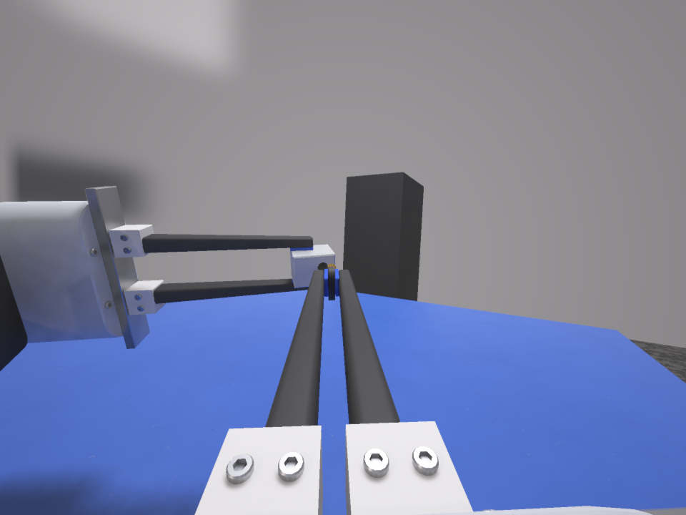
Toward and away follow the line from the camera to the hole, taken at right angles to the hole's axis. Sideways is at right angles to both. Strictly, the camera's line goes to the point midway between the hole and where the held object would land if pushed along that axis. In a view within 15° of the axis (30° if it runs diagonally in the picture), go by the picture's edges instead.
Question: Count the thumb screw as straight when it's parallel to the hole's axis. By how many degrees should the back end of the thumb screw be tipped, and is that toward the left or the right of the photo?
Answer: 10°, toward the right.
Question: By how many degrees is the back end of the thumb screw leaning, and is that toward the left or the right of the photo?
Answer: 10°, toward the left.
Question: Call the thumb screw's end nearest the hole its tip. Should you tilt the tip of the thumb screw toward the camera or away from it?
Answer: toward
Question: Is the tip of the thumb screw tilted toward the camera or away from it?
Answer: away
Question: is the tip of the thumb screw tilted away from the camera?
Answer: yes
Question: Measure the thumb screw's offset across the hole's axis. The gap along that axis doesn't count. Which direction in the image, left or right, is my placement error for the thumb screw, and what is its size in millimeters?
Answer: Right, 4.5 mm
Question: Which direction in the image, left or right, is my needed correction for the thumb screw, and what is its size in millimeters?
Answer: Left, 4.5 mm
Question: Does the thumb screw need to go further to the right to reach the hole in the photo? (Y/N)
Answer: N
